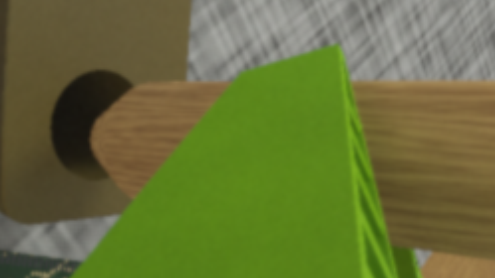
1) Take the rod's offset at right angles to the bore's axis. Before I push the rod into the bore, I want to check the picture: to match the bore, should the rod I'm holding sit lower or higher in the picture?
higher
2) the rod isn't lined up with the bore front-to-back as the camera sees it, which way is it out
back, away from the camera
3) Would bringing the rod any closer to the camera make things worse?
No
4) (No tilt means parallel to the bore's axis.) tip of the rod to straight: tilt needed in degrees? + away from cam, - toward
+1.7°
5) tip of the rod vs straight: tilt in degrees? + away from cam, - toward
-1.7°
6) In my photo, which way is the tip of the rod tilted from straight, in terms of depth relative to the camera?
Toward the camera
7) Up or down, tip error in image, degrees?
Down 5.1°
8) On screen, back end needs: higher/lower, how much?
Lower, 5.1°
